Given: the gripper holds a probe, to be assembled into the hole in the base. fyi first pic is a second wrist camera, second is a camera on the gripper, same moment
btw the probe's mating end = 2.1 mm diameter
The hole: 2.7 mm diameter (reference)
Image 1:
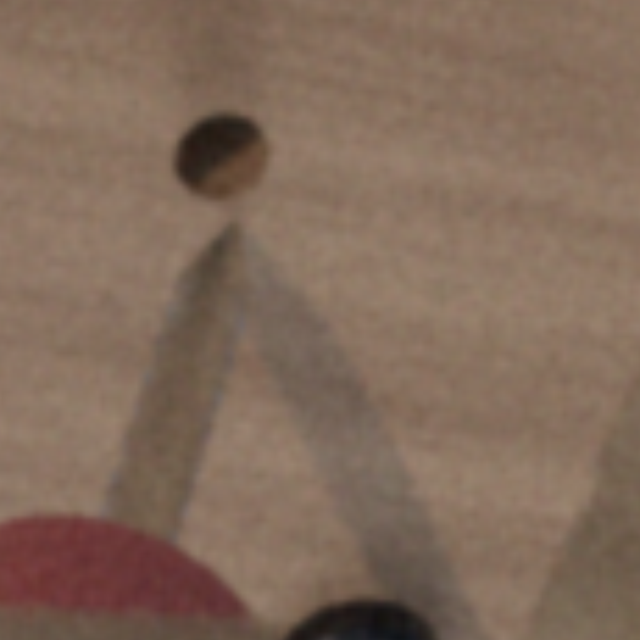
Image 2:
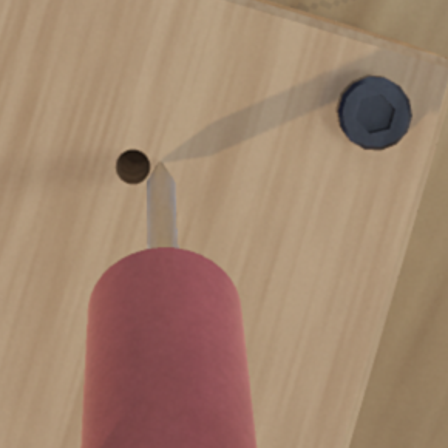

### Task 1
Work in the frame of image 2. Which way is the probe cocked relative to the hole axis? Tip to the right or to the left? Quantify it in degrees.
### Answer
1° left
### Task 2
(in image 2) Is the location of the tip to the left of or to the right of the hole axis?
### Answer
right
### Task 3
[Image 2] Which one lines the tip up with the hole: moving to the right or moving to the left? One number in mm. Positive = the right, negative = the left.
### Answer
-2.1
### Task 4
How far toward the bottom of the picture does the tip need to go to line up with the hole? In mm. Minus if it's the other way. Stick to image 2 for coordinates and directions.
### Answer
0.3
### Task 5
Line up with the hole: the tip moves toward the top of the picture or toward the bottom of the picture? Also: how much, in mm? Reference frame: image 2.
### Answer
0.3 mm down
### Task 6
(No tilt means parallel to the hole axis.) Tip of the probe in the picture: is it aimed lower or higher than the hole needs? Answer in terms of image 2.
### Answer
higher
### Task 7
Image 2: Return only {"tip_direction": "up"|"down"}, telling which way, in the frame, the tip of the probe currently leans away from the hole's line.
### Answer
{"tip_direction": "up"}
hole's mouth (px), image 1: (222, 156)
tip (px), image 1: (234, 225)
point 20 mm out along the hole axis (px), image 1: (371, 608)
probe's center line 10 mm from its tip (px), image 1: (164, 446)
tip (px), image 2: (160, 162)
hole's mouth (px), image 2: (133, 166)
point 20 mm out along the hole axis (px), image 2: (123, 210)
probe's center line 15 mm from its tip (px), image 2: (163, 274)
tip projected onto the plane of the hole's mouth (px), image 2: (160, 162)
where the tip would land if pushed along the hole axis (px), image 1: (233, 221)
